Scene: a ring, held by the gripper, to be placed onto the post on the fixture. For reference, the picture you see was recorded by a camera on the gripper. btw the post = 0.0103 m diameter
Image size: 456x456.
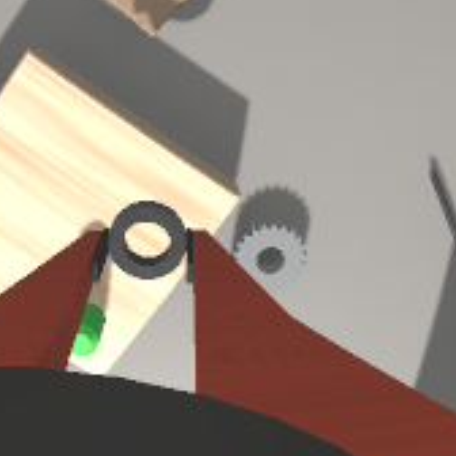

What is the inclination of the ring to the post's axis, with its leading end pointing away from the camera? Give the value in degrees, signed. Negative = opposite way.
-2
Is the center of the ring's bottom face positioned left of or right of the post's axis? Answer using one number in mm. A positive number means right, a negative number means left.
9.2
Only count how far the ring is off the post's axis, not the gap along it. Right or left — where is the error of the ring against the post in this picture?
Right
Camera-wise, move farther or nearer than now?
Farther
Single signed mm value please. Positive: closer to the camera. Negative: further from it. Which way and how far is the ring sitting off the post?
37.2
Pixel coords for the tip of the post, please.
(79, 343)
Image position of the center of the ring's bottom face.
(148, 235)
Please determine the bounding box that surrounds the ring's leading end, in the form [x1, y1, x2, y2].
[110, 200, 186, 270]
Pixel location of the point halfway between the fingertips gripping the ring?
(147, 238)
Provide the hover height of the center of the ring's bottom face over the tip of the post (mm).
5.4 mm
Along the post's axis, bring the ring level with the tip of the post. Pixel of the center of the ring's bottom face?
(149, 229)
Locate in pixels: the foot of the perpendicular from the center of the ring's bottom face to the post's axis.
(75, 352)
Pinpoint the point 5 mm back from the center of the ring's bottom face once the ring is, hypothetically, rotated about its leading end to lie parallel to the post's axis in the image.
(146, 242)
